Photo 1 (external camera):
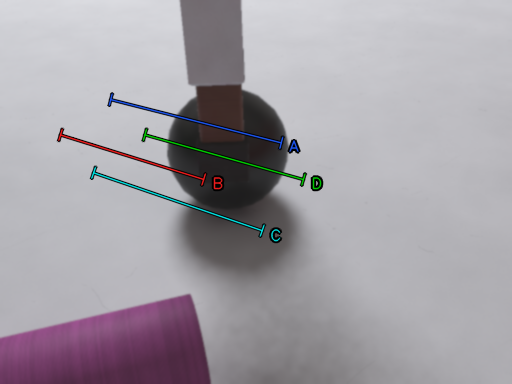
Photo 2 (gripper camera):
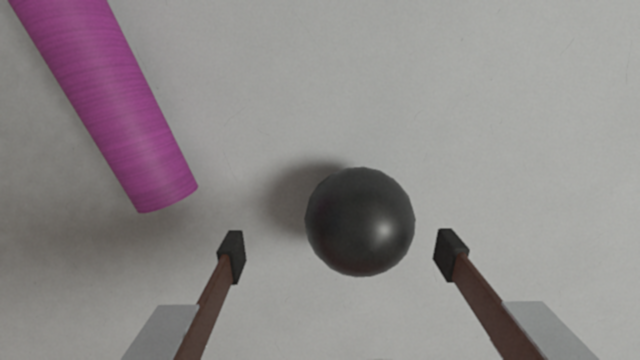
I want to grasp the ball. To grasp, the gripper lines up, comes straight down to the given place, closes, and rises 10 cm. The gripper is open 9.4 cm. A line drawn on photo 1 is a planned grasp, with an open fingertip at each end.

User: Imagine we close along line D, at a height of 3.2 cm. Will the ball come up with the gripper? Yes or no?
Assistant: Yes
